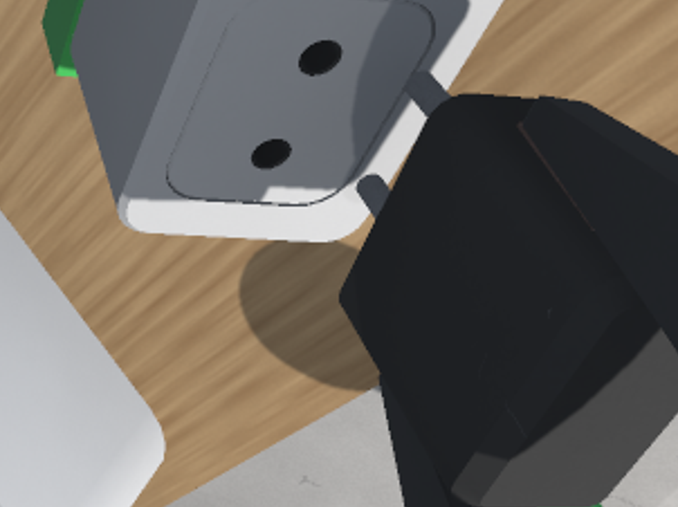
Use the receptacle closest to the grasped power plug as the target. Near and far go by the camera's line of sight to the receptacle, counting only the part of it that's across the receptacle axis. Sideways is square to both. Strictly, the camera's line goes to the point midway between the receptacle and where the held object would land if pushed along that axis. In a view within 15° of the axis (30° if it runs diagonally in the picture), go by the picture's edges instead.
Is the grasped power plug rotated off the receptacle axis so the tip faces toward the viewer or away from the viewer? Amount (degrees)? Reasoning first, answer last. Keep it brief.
If it were straight, the grasped power plug would be seen about 49° from end-on
It's seen about 44° from end-on
Its back end leans 49 - 44 = 5° toward the viewer, so its tip points away from the viewer
So: Away, 5°
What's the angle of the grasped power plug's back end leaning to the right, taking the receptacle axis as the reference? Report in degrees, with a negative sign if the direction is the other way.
+5
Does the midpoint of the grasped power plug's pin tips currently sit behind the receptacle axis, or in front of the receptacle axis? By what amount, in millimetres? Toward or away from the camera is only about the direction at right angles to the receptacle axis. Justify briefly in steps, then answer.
Tip at (391, 133), receptacle at (294, 108)
Gap along the axis ≈ 2.6 mm
Pushed straight in, it lands at (385, 123)
Its miss has a component of 55.0 px away from the viewer
Scale that way ≈ 4.4 px/mm
Offset = 55.0 / 4.4 = 12.5 mm
So: Behind, 12.5 mm
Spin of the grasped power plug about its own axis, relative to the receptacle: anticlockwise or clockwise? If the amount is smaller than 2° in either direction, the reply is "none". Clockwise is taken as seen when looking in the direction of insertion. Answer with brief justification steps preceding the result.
Across its tip, its midline runs from (362, 193) to (423, 69)
Matched to the receptacle, that would run from (362, 193) to (423, 69)
So it's rolled about 0°
So: none
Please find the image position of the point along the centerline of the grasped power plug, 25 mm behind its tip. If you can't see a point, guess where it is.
(468, 234)
